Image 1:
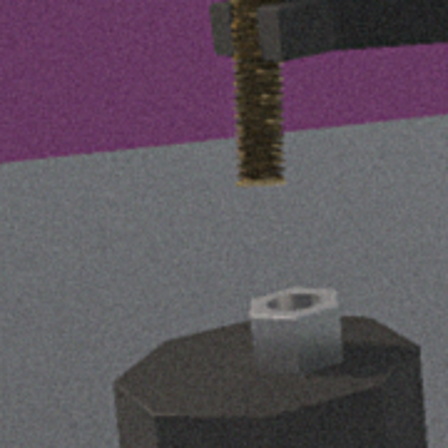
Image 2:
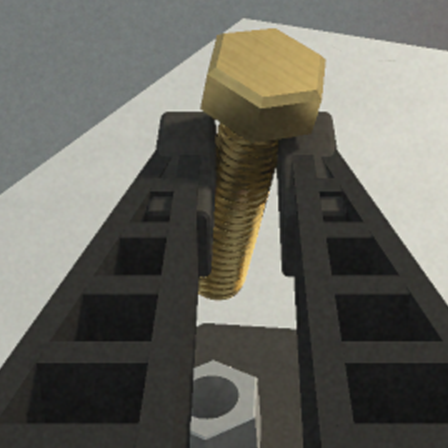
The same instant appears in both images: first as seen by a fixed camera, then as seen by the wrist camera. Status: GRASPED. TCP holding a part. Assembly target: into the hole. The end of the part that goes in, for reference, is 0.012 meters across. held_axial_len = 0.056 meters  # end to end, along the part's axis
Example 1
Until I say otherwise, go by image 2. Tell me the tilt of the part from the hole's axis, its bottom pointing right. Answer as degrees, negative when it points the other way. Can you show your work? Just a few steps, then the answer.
Bottom at (215,278)
50 mm back along its center line: (262,89)
If it were straight, that would be at (191,51)
The difference has a component of 64.3 px right
At about 5.86 px/mm, that's 64.3 / 5.86 = 11.0 mm
Its upper end leans asin(11.0 / 50) = 13° that way, so its bottom points left
Answer: -13

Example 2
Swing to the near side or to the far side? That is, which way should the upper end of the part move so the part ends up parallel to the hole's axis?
Far side

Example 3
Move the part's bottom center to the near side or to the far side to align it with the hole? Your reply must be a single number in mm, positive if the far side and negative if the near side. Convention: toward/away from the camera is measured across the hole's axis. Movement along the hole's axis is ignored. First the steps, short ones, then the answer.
Image 2: bottom at (215,278), hole at (209,396)
Image 1: bottom at (261,185), hole at (294,302)
Let g be the gap along the axis, d the offset away from image 2's camera, and s the offset to the right in image 2
s ≈ 3.9 mm
In image 2 it looks 22.6 mm out along the axis: 0.71 g + 0.7 d - 0.01 s = 22.6
In image 1 it looks 27.2 mm out along the axis: 0.95 g - 0.19 d + 0.24 s = 27.2
Solving: g = 28.4 mm, d = 3.6 mm
Answer: -3.6
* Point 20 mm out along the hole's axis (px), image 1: (287,218)
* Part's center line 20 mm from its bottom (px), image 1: (258,98)
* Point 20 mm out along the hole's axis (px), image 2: (200,323)
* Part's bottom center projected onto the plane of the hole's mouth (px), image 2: (226,382)
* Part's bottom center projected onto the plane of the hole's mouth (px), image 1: (271,303)
